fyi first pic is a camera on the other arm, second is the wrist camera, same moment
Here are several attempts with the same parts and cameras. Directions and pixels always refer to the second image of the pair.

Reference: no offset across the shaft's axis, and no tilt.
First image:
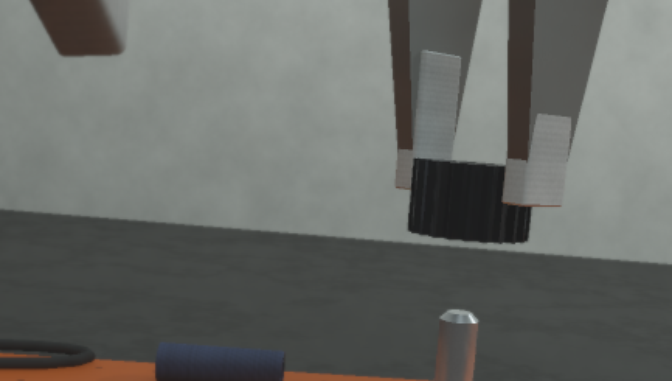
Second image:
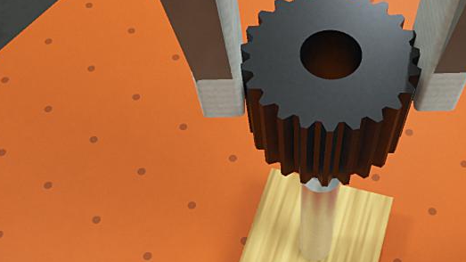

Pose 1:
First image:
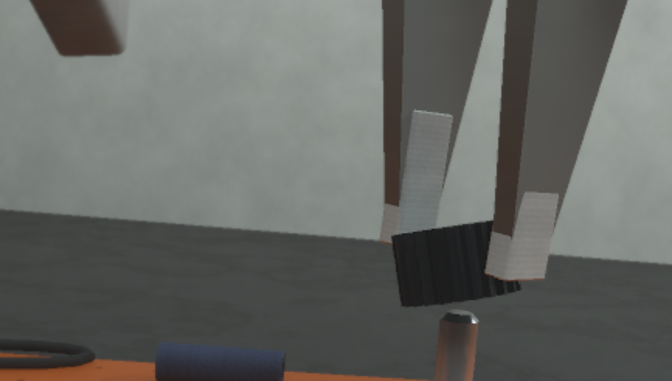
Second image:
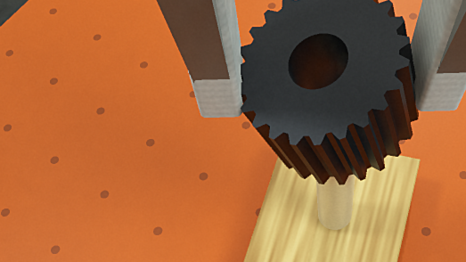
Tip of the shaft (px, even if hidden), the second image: (335, 119)
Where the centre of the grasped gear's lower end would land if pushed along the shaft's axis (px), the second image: (341, 124)

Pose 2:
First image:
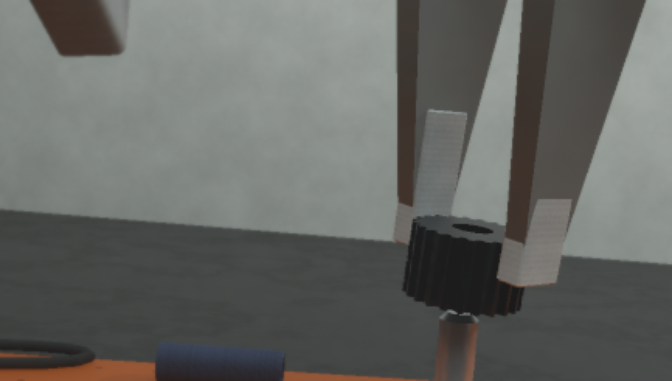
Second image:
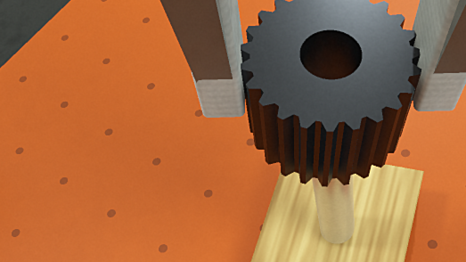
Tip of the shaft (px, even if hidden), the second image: (327, 131)
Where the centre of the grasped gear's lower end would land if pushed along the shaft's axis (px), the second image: (326, 130)

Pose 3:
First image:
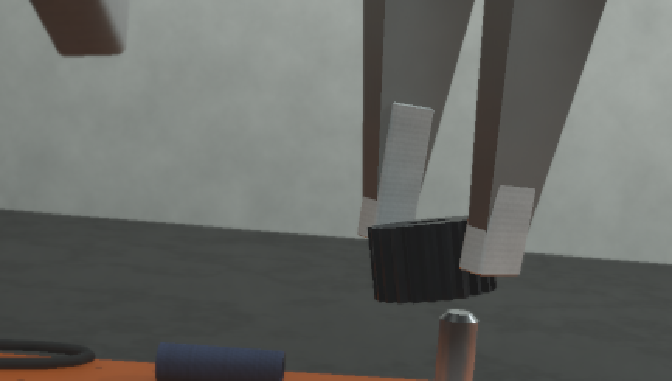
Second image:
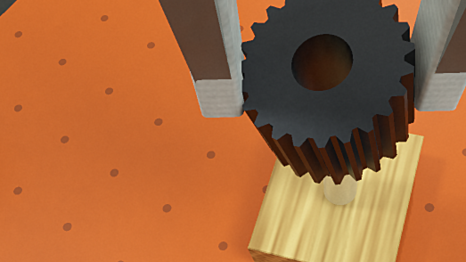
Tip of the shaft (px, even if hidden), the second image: (342, 93)
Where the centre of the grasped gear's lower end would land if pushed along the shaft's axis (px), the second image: (337, 126)

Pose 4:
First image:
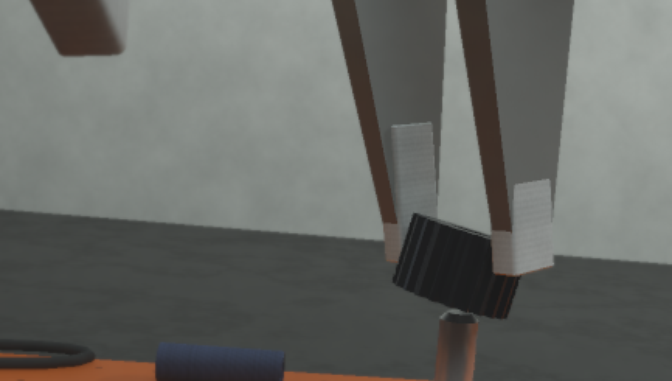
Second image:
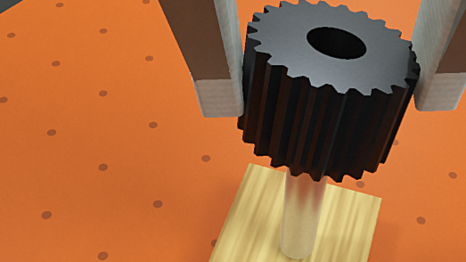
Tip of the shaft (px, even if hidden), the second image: (314, 127)
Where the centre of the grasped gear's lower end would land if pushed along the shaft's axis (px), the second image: (312, 141)

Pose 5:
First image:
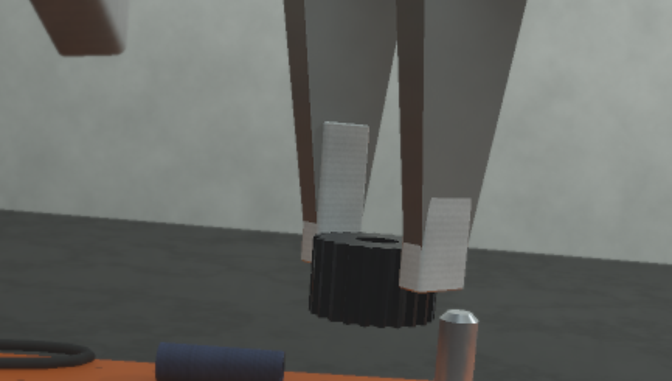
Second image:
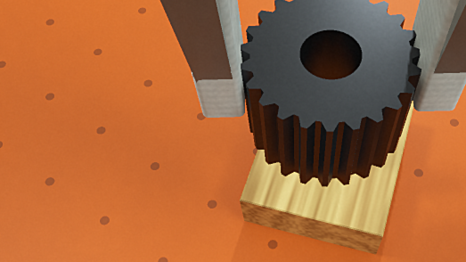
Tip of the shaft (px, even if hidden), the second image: (347, 24)
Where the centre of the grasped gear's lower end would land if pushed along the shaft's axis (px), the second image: (325, 119)
